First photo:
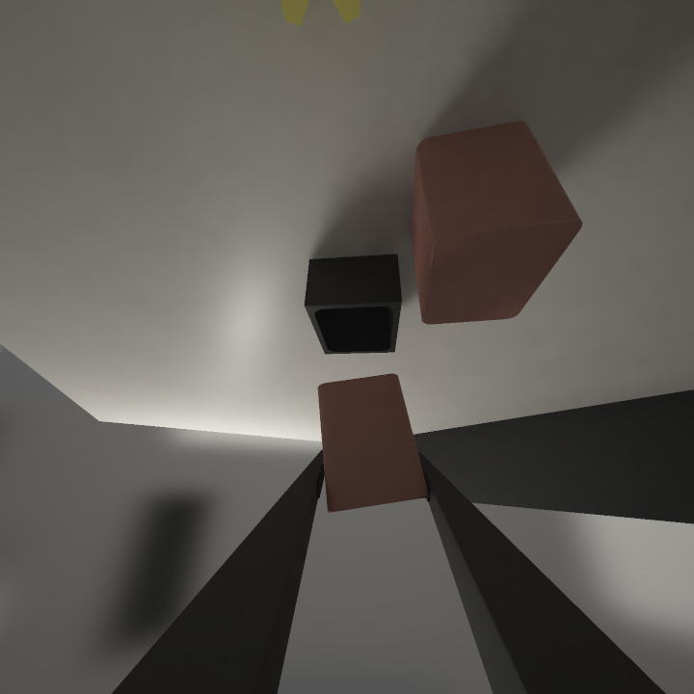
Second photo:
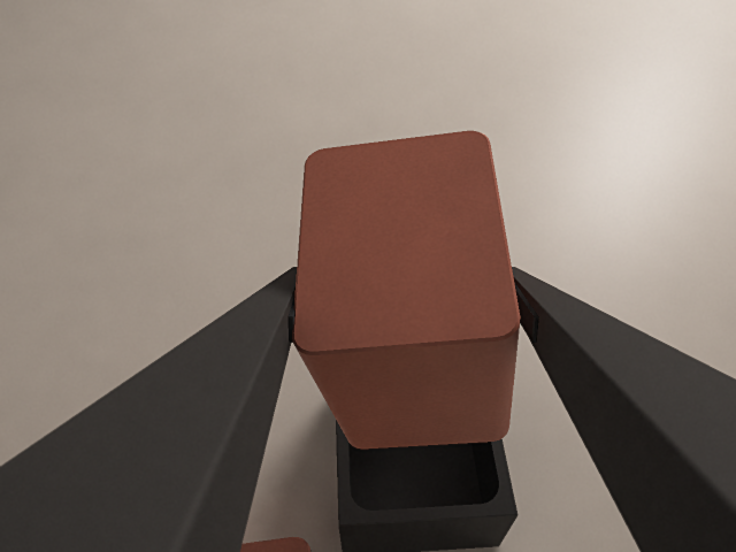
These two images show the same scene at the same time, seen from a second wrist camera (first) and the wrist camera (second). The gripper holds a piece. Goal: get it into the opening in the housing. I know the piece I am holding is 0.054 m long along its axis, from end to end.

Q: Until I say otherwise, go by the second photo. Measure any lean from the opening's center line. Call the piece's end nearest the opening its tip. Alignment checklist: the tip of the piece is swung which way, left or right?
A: right

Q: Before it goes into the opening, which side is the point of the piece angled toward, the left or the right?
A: It's angled toward the right.

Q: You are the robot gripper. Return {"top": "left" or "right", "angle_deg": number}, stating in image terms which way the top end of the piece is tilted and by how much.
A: {"top": "left", "angle_deg": 8}

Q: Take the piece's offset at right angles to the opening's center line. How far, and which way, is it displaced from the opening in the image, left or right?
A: 1.2 mm left

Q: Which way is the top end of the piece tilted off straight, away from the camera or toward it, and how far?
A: Toward the camera, 6 degrees

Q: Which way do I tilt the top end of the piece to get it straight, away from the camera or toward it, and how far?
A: Away from the camera, 6 degrees

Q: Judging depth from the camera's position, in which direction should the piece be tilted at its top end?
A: Away from the camera's position

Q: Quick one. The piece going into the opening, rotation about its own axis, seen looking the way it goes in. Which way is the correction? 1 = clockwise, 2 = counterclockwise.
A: 2

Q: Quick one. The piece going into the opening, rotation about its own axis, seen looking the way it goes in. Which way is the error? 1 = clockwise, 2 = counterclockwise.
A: 1

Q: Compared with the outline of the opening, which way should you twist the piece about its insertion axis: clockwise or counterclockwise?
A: Twist it counterclockwise.
